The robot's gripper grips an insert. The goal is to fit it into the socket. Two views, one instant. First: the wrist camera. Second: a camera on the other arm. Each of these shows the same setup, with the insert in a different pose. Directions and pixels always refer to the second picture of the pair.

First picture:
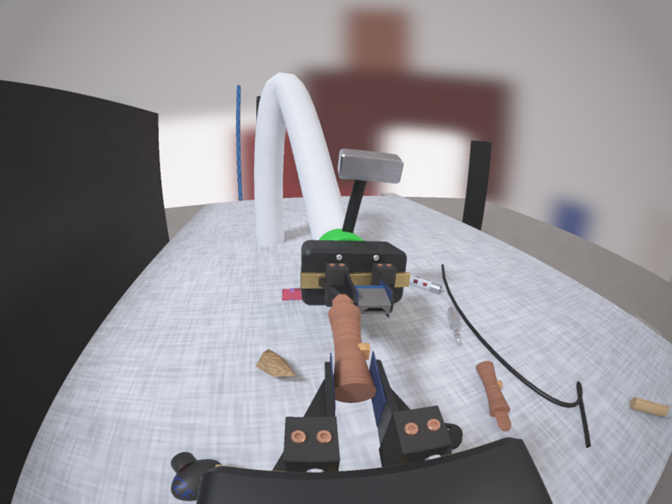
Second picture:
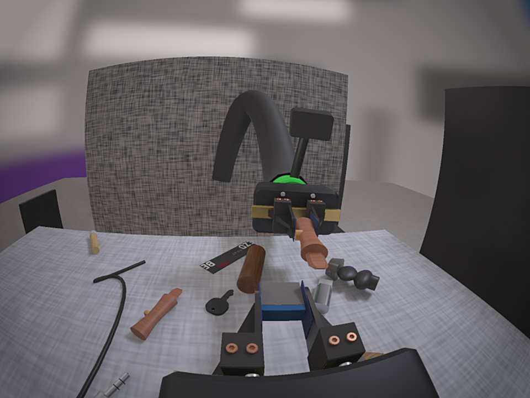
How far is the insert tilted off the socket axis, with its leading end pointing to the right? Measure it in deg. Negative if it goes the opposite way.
-1

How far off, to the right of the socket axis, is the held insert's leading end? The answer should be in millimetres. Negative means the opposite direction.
27

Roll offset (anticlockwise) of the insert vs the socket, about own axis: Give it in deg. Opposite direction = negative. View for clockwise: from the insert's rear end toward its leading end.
2

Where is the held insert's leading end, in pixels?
(320, 268)

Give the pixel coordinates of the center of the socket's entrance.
(280, 287)

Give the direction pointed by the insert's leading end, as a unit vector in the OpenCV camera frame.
[-0.03, 0.23, -0.97]

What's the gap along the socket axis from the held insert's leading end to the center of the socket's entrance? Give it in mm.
1 mm

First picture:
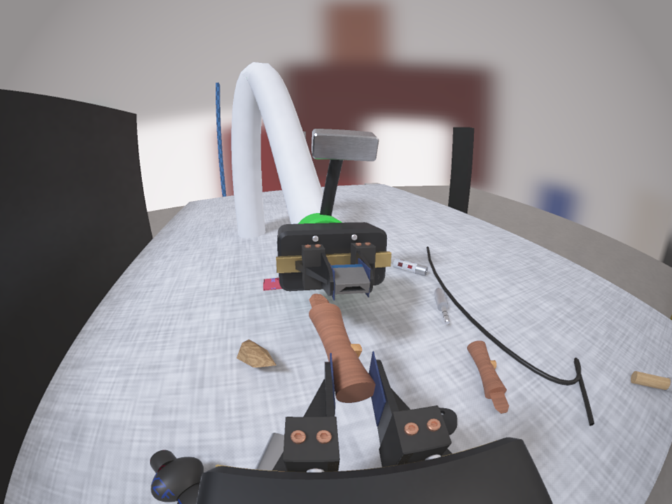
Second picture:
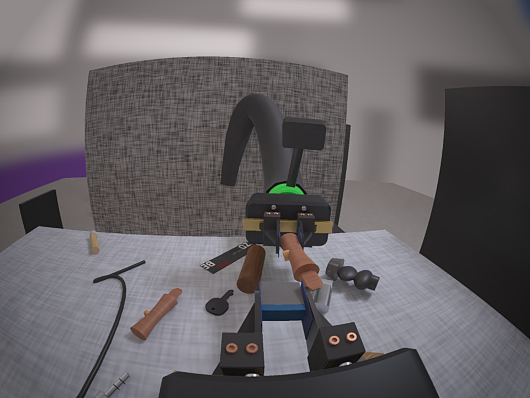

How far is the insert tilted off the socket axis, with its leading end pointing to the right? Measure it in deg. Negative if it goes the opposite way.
8

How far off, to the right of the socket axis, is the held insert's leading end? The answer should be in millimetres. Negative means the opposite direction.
22

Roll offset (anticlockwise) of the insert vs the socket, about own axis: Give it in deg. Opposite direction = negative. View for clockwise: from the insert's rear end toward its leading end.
-15

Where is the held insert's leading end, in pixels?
(316, 289)

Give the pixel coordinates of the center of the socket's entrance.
(280, 287)

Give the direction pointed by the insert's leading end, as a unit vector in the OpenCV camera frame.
[0.14, 0.22, -0.97]

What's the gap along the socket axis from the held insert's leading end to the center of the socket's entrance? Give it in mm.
1 mm

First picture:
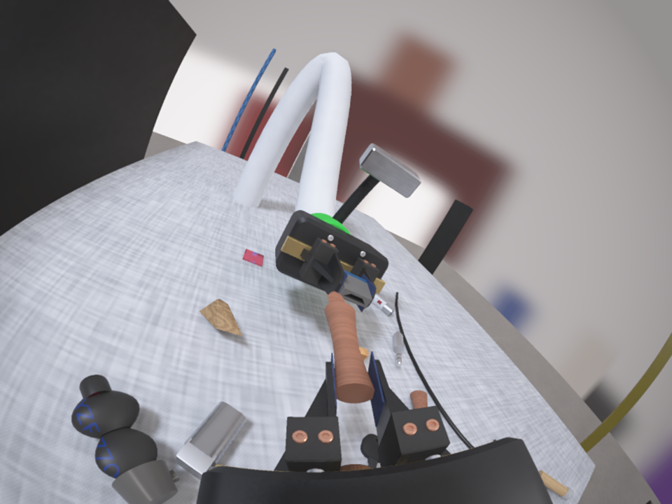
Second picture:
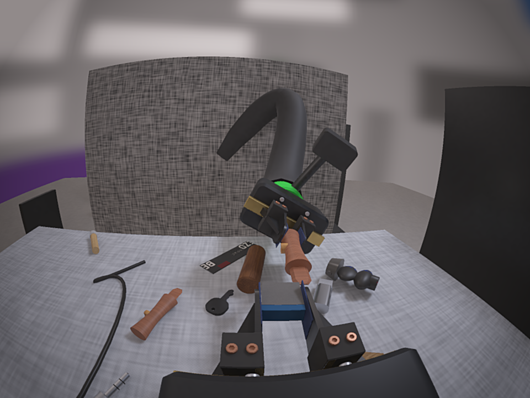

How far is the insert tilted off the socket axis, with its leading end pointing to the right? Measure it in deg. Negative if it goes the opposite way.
1

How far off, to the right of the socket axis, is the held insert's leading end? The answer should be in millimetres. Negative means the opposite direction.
15

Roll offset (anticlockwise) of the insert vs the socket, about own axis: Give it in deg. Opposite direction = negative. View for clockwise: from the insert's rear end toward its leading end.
-1

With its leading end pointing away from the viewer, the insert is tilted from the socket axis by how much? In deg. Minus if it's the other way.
1

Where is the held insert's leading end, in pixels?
(303, 284)

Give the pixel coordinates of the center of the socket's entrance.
(280, 287)

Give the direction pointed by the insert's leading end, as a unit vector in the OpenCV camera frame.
[0.02, 0.23, -0.97]

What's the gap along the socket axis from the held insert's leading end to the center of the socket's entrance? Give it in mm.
3 mm
